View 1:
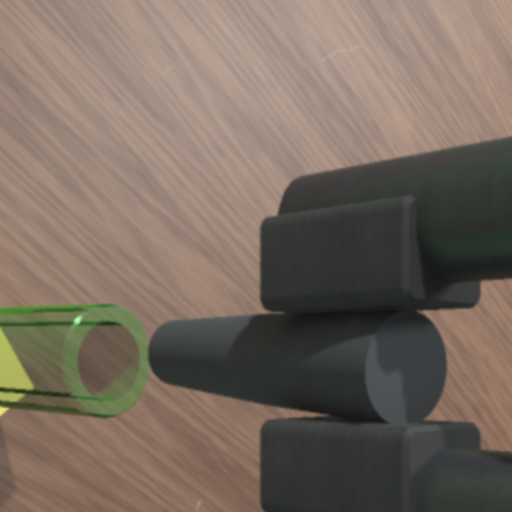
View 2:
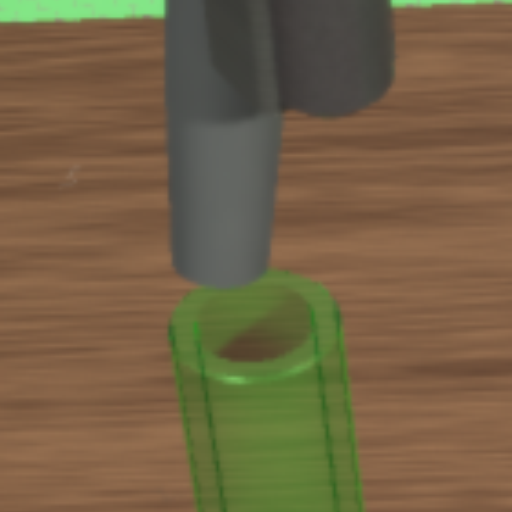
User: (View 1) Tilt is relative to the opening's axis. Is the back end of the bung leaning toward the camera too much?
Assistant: Yes
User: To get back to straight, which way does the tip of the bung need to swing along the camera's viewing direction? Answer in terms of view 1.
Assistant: Toward the camera
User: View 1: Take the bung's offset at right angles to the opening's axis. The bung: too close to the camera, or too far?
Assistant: Too far
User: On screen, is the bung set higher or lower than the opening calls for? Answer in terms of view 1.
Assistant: higher
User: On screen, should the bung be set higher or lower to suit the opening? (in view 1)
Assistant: lower
